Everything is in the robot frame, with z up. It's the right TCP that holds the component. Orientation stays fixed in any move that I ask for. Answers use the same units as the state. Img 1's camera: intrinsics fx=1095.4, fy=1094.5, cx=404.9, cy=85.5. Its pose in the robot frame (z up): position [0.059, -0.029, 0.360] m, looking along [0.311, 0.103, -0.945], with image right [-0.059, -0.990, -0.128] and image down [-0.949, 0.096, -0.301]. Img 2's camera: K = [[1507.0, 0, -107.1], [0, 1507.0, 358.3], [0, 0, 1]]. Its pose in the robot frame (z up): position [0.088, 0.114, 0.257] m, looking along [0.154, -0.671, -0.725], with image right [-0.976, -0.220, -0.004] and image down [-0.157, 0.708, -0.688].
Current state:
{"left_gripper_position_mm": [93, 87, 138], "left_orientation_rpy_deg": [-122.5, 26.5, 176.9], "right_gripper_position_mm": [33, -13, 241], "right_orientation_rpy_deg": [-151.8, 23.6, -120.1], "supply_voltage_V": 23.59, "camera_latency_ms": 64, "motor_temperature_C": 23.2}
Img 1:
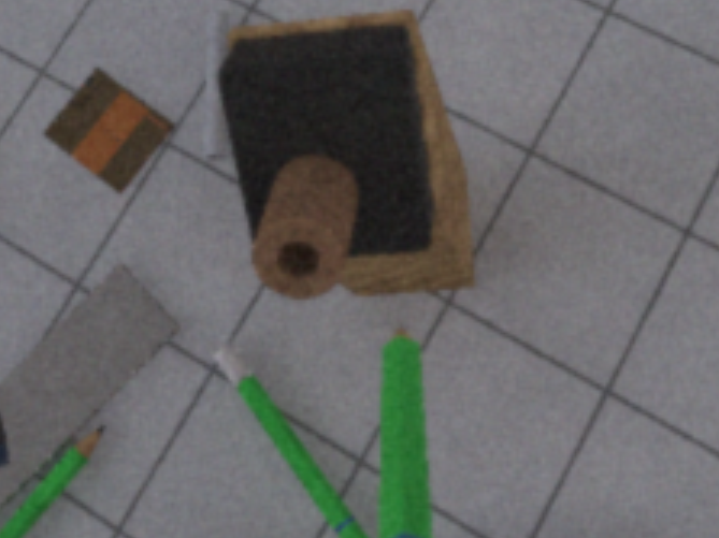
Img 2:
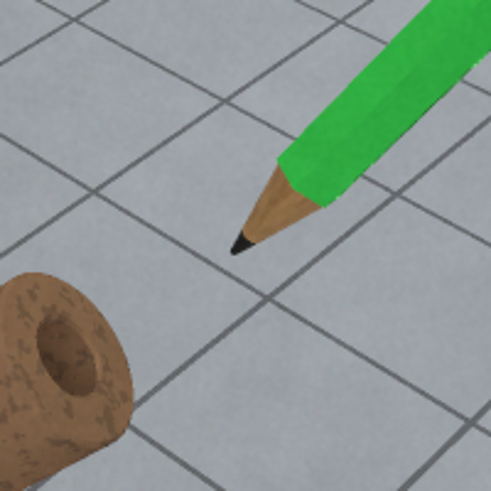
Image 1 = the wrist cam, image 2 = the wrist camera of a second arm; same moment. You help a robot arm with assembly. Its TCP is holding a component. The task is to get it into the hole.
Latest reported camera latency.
64 ms
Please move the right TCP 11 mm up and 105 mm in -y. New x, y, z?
[33, -118, 252]
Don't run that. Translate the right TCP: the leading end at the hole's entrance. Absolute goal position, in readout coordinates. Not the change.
[47, 6, 242]
